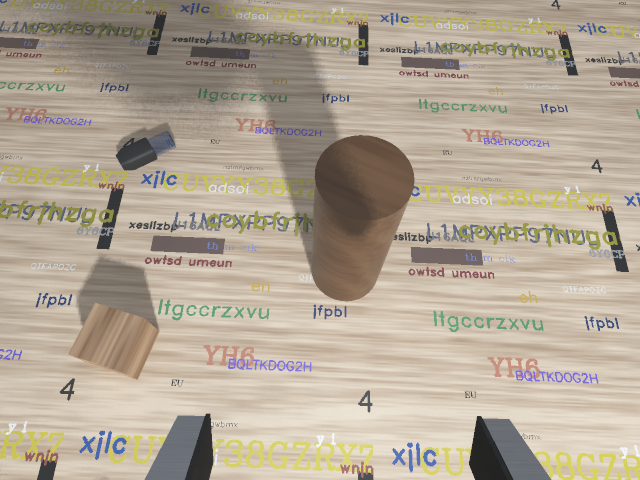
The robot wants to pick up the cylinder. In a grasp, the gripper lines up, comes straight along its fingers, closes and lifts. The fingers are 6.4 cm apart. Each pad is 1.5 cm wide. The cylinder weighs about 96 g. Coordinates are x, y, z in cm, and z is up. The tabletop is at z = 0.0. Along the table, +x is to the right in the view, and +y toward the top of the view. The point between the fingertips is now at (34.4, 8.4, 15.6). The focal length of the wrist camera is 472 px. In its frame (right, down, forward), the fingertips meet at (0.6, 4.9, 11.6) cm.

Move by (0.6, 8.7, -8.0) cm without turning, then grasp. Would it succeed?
No

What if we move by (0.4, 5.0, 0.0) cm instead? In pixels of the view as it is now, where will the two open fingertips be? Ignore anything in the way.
(243, 251) and (463, 255)

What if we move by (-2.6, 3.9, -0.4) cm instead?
(135, 289) and (359, 293)
